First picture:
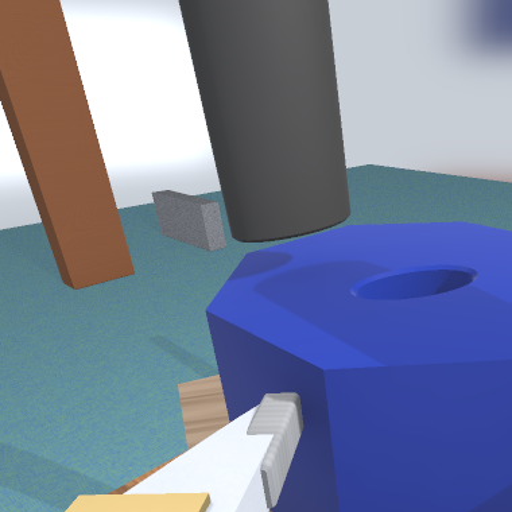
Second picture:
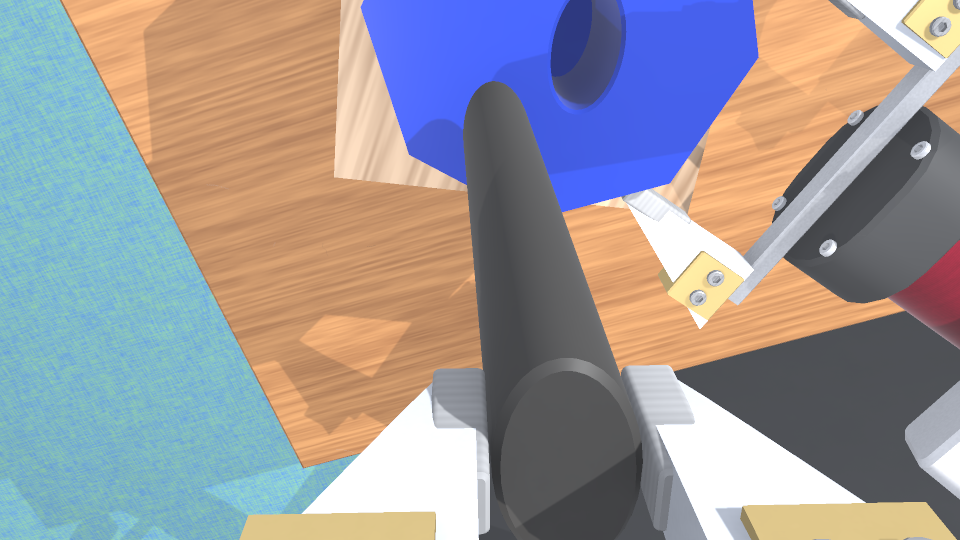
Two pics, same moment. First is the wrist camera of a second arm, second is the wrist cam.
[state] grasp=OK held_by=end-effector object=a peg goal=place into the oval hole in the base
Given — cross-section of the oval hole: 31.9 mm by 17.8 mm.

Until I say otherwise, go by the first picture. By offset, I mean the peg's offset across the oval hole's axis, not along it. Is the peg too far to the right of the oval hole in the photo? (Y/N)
N

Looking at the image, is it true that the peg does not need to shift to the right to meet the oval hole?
No

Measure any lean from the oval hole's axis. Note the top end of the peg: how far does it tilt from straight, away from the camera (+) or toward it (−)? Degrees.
-2°

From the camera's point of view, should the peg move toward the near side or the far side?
Toward the near side.

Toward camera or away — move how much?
12 mm toward the camera.

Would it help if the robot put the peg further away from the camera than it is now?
No

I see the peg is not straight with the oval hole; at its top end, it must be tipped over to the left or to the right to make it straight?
It must be tipped to the right.
